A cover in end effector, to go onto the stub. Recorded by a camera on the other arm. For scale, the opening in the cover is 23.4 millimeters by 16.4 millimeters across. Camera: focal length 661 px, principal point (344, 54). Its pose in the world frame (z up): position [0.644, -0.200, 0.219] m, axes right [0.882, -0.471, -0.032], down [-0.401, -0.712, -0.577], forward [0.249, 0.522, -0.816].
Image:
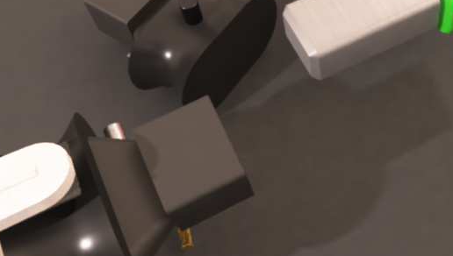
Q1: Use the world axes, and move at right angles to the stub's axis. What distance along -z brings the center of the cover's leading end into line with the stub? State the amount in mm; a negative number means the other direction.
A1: -19

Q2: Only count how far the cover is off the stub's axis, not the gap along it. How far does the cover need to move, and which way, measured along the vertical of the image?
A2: 19 mm toward the top

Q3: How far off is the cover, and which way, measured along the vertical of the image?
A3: 19 mm toward the bottom

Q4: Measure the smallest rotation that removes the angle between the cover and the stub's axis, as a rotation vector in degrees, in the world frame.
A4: [0, 1, 0]

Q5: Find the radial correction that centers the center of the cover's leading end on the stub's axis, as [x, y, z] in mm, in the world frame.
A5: [0.0, 10.1, 19.1]

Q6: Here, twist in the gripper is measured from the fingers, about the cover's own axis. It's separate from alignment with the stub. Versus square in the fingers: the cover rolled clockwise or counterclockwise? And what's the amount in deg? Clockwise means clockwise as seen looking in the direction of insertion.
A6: clockwise, 15 degrees

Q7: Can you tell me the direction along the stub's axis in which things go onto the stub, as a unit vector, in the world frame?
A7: [1.00, 0.00, 0.00]

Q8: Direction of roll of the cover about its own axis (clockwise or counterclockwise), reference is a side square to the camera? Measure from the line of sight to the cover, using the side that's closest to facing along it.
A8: counterclockwise

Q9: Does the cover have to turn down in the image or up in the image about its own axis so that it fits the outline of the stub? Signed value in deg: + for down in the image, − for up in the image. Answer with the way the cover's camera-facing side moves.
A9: -7

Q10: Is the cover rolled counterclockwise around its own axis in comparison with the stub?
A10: no

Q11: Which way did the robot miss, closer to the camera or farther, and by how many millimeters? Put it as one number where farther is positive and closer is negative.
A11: +11 mm

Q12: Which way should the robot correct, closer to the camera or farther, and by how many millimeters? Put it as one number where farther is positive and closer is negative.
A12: -11 mm

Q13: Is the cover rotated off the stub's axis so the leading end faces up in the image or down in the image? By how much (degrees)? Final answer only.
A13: up, 1 degree
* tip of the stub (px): (297, 45)
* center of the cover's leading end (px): (231, 145)
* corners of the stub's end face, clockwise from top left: (282, 13), (309, 56), (311, 77), (286, 35)
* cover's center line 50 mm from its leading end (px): (66, 225)
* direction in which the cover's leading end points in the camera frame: [0.88, -0.41, 0.23]
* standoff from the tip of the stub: 28 mm
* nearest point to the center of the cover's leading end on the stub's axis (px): (206, 85)
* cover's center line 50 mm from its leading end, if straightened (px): (65, 223)
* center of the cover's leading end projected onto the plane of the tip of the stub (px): (317, 105)
